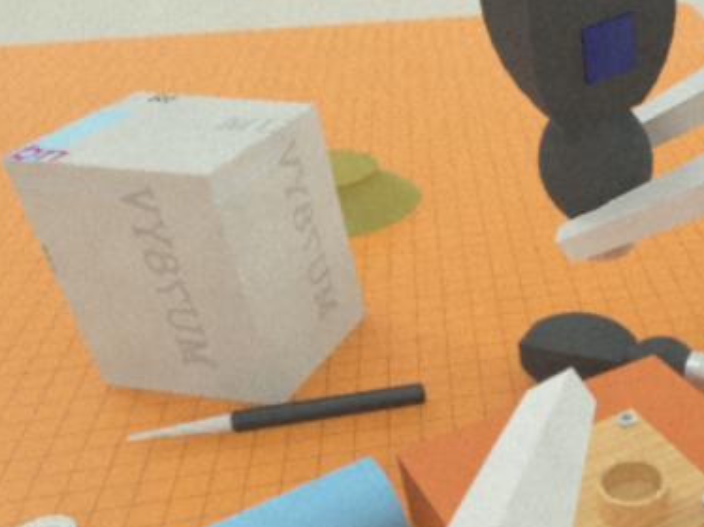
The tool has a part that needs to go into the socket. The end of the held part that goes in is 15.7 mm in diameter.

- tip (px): (604, 238)
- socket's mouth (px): (632, 479)
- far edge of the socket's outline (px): (631, 460)
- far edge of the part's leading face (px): (602, 217)
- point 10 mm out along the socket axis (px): (631, 451)
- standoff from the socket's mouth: 71.9 mm
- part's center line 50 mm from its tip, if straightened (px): (591, 2)
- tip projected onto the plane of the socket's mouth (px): (616, 479)

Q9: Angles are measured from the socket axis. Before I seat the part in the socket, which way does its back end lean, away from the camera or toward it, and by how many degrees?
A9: Toward the camera, by 14.9 degrees.

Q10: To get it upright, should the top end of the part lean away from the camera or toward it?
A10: away

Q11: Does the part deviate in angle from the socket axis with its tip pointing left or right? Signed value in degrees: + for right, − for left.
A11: 2.2

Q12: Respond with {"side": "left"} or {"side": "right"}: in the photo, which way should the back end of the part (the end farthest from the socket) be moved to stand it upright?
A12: {"side": "right"}

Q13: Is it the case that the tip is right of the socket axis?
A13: no

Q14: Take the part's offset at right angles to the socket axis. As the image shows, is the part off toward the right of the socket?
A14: No
